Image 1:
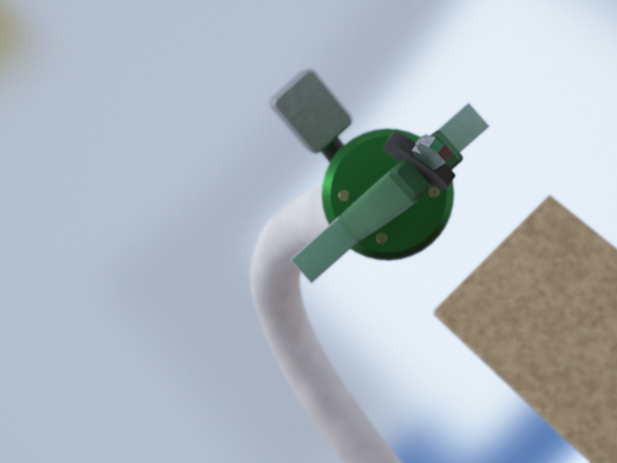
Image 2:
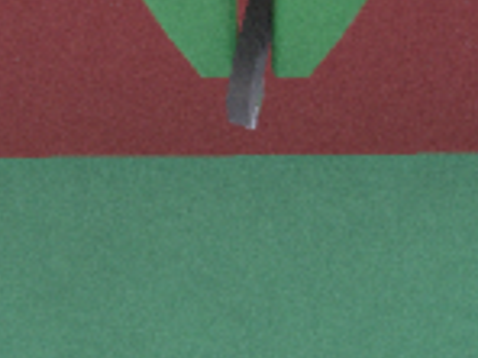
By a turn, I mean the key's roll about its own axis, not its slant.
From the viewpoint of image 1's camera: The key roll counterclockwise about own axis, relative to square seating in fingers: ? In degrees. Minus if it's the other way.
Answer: 12
